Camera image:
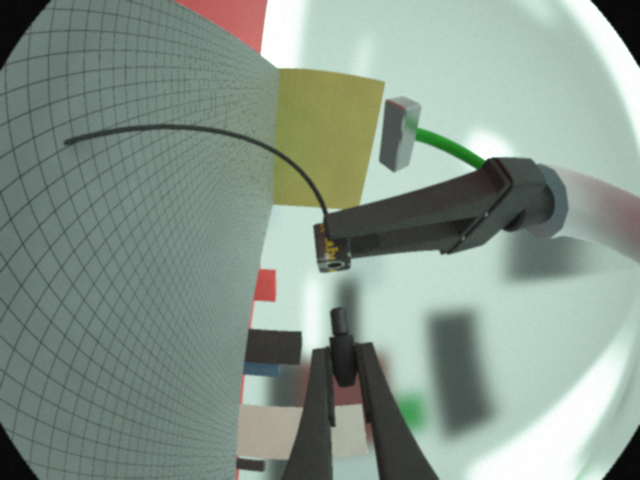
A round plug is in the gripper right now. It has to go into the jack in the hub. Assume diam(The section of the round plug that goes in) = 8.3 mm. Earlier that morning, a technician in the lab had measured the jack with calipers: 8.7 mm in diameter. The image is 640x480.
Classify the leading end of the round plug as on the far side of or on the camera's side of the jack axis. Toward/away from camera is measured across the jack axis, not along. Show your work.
Tip at [337, 308], jack at [334, 265]
Gap along the axis ≈ 25.9 mm
Pushed straight in, it lands at [331, 260]
Its miss has a component of 5.0 px towards the camera
Scale that way ≈ 0.65 px/mm
Offset = 5.0 / 0.65 = 7.7 mm
So: camera's side
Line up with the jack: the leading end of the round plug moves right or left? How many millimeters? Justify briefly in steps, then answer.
Tip at [337, 308], jack at [334, 265]
Gap along the axis ≈ 25.9 mm
Pushed straight in, it lands at [331, 260]
Its miss has a component of 2.5 px left
Scale that way ≈ 1.82 px/mm
Offset = 2.5 / 1.82 = 1.4 mm
So: right, 1.4 mm
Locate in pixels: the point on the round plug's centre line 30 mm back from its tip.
[344, 367]
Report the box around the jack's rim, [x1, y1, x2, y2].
[326, 262, 342, 267]
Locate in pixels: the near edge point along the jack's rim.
[334, 262]
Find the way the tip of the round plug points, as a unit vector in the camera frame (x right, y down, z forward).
[-0.10, -0.90, 0.43]
